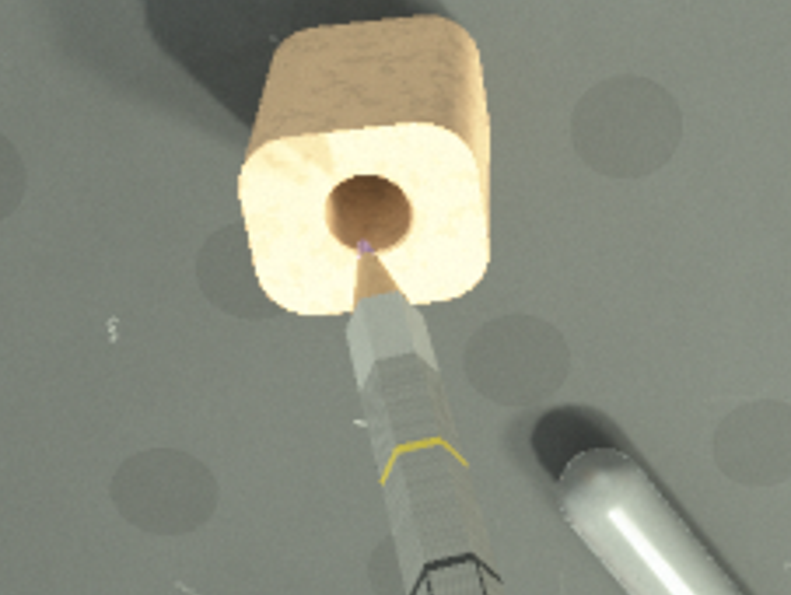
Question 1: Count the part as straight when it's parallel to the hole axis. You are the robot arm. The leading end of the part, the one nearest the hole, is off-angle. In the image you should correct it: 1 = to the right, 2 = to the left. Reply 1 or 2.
1
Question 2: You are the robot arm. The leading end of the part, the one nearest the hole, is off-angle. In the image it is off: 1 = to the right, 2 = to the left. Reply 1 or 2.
2
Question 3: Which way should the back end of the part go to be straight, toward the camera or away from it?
Toward the camera, by 2.3°.
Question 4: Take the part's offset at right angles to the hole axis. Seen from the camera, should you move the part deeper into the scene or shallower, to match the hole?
Deeper
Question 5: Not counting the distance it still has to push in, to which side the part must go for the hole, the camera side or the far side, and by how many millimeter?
To the far side, 0.9 mm.
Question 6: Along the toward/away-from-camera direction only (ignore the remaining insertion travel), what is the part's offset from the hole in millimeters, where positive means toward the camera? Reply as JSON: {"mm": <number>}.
{"mm": 0.9}
